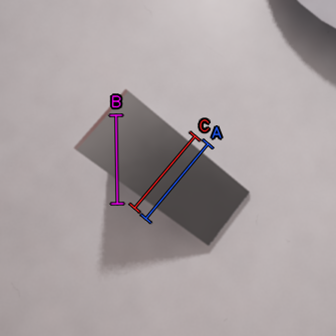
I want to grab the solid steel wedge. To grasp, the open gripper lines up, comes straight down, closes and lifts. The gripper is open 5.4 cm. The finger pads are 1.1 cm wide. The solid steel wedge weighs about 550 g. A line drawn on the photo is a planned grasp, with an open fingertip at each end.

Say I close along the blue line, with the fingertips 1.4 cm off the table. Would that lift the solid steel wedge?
Yes
